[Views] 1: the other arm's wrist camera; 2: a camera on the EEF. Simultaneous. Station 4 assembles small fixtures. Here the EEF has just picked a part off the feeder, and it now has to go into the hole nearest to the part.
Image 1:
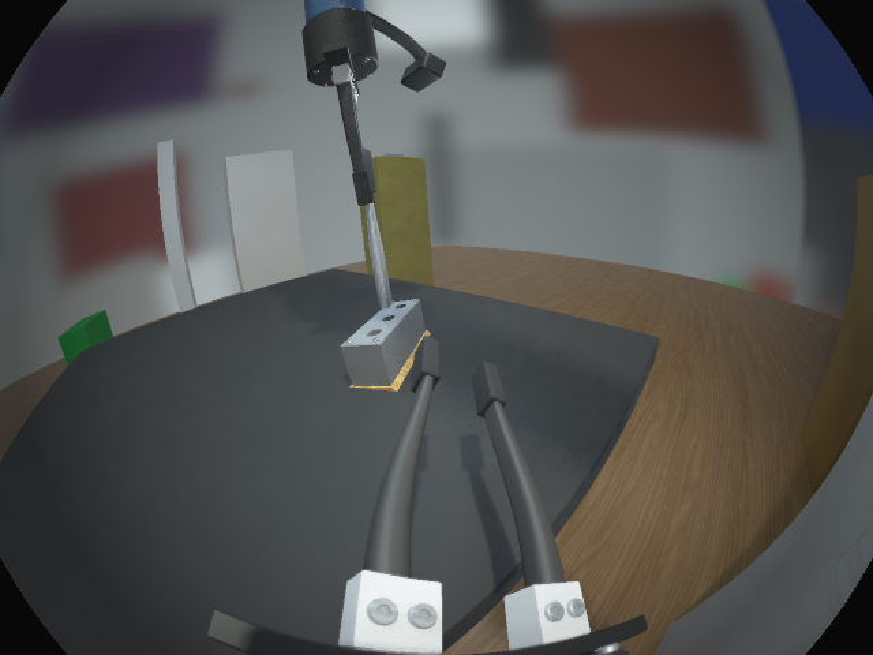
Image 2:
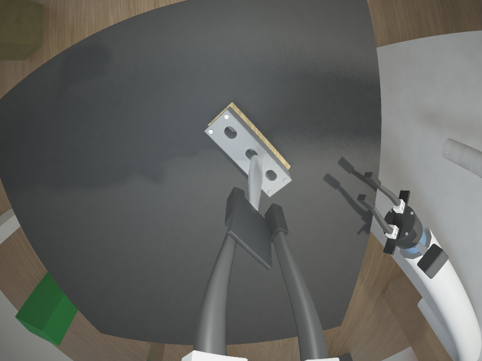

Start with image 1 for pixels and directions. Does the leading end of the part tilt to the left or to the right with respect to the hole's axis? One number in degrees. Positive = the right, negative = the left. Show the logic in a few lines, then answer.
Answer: Leading end at (386, 307)
50 mm back along its center line: (376, 250)
If it were straight, that would be at (375, 251)
The difference has a component of 1.7 px to the right
At about 1.19 px/mm, that's 1.7 / 1.19 = 1.4 mm
Its rear end leans asin(1.4 / 50) = 2° that way, so its leading end points to the left
So: -2
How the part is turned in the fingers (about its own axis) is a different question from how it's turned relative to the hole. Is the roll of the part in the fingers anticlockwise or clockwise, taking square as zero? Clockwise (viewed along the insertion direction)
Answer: Clockwise
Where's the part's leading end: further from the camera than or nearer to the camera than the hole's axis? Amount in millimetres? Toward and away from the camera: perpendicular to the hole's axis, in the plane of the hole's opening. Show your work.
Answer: Image 1: leading end at (386, 307), hole at (388, 318)
Image 2: leading end at (256, 159), hole at (251, 154)
Let g be the gap along the axis, d the offset away from image 1's camera, and s the offset to the right in image 1
s ≈ 0.4 mm
In image 1 it looks 9.2 mm out along the axis: 0.96 g + 0.29 d = 9.2
In image 2 it looks 5.1 mm across the axis (right is positive): -0.91 d + 0.41 s = 5.1
Solving: g = 11.2 mm, d = -5.4 mm
So: Nearer, 5.4 mm
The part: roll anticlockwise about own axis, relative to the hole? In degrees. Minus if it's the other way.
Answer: -2
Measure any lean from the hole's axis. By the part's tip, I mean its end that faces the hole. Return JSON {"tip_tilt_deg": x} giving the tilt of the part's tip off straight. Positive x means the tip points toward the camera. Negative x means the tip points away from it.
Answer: {"tip_tilt_deg": 3}
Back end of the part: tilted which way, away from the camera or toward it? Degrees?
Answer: Away from the camera, 3°
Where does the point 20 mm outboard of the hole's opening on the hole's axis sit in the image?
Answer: (383, 296)
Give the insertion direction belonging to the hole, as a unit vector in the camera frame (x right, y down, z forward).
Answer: [0.16, 0.93, 0.35]
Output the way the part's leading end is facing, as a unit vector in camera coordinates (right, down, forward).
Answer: [0.14, 0.95, 0.29]
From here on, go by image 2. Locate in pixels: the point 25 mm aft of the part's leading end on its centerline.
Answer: (256, 167)
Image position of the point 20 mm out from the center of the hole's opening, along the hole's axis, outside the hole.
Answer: (251, 161)
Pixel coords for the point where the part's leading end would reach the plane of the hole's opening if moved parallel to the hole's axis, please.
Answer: (256, 156)
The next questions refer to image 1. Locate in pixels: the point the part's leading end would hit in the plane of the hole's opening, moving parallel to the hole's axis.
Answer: (389, 319)
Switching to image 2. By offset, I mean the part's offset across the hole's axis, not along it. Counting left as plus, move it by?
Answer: 5.0 mm
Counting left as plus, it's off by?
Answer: -5.0 mm
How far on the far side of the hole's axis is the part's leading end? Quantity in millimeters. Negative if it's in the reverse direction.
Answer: 2.0
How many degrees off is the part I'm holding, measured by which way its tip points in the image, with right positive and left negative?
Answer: 2°
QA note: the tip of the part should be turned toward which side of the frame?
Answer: Left
